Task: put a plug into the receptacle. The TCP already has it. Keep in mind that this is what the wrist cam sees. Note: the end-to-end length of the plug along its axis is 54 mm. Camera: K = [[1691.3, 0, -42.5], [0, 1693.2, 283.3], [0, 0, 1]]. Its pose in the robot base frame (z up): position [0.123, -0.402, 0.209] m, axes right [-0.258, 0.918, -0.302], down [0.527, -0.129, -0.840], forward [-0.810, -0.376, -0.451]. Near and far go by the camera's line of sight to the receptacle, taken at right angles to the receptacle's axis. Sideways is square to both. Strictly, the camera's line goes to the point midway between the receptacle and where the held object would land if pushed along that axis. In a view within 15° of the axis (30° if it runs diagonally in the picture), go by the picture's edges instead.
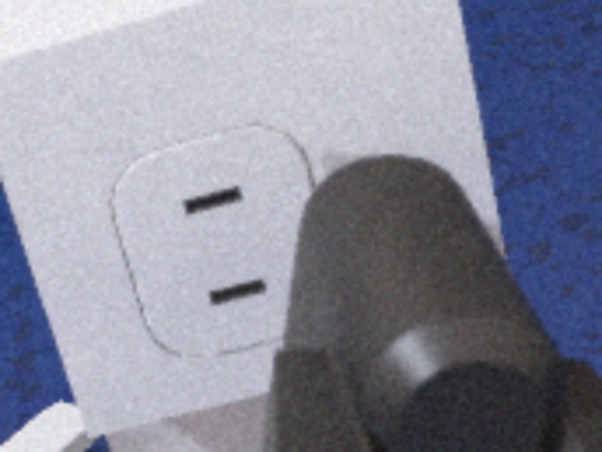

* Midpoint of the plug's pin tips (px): (342, 210)
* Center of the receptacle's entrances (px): (225, 246)
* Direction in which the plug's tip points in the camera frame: [0.02, -0.46, 0.89]
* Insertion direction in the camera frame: [0.01, -0.48, 0.88]
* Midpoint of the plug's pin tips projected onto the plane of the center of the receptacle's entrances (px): (332, 186)
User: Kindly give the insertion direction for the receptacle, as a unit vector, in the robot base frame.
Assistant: [-0.97, -0.26, 0.00]
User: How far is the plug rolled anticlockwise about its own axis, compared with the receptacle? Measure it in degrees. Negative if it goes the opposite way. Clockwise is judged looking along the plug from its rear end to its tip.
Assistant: -19
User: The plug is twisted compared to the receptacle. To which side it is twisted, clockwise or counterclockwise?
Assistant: Clockwise
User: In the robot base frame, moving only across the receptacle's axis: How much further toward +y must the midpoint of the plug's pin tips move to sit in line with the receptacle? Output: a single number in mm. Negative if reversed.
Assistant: -13.2
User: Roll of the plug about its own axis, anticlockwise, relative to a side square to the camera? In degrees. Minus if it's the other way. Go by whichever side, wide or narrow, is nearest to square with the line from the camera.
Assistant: -28
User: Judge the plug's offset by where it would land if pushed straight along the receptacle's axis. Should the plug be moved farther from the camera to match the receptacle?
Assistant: Yes
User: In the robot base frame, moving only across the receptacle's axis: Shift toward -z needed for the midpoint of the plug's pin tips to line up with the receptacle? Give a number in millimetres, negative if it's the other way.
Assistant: 4.0
